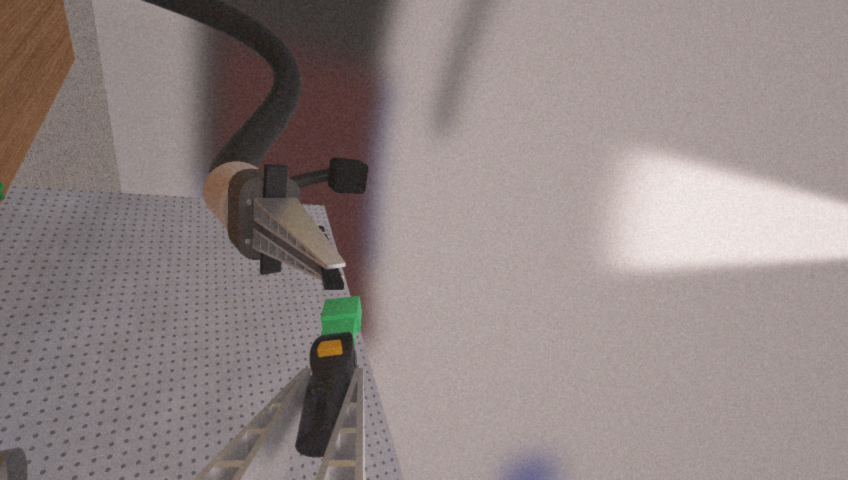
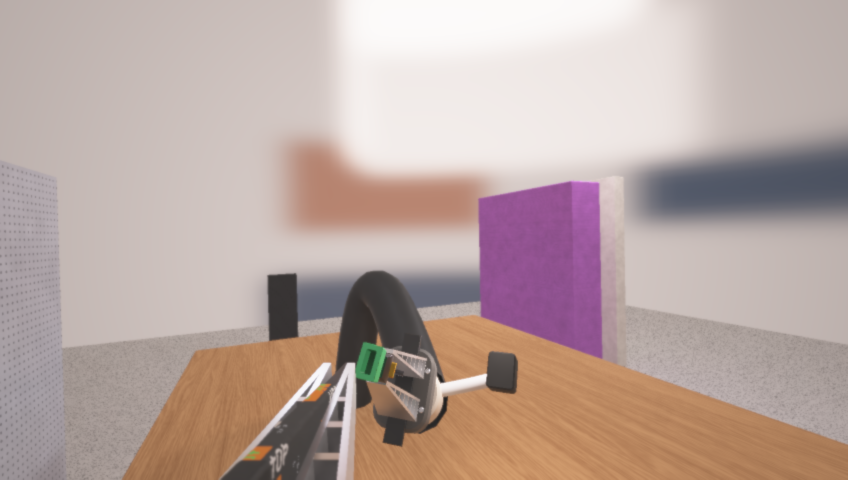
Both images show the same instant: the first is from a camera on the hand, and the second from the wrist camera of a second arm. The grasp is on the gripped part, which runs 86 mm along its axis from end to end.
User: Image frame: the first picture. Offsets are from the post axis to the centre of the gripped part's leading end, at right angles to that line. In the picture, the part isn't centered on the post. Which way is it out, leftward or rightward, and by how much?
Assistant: Rightward, 1.5 mm
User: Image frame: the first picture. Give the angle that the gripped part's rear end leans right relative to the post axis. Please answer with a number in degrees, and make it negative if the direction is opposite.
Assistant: -13.9
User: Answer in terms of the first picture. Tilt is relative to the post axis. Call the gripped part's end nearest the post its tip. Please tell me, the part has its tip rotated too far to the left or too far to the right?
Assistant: Too far to the right.
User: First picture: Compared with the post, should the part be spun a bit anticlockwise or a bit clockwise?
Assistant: clockwise
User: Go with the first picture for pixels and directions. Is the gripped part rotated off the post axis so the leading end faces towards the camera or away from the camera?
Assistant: Away
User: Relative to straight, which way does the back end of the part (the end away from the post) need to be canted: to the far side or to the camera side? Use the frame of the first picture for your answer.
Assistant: Far side
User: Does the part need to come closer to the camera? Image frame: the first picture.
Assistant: No.
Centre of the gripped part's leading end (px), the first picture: [343, 306]
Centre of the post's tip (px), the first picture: [334, 286]
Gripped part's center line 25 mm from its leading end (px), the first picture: [339, 333]
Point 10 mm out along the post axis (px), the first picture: [336, 294]
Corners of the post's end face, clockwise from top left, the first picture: [324, 283], [344, 283], [343, 289], [324, 290]
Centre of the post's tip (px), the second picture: [349, 376]
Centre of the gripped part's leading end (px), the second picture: [368, 361]
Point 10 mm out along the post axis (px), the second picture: [354, 370]
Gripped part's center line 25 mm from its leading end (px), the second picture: [374, 364]
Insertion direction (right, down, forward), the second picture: [0.00, -0.12, -0.99]
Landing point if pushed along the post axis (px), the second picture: [358, 375]
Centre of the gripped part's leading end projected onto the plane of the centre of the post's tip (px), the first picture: [335, 281]
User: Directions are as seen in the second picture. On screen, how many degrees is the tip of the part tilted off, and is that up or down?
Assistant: 15.0°, up
